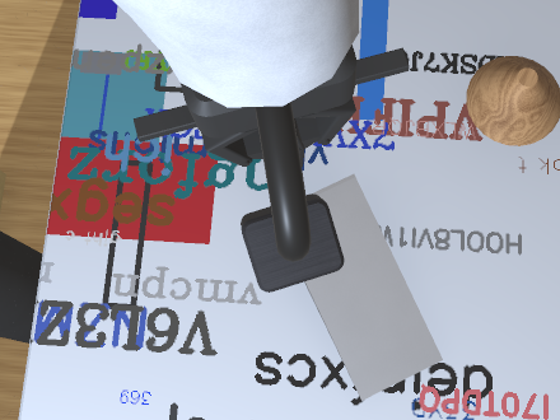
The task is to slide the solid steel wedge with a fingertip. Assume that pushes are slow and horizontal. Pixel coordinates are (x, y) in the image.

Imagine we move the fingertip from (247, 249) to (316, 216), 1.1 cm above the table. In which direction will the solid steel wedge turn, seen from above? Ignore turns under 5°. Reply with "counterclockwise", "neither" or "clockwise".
clockwise
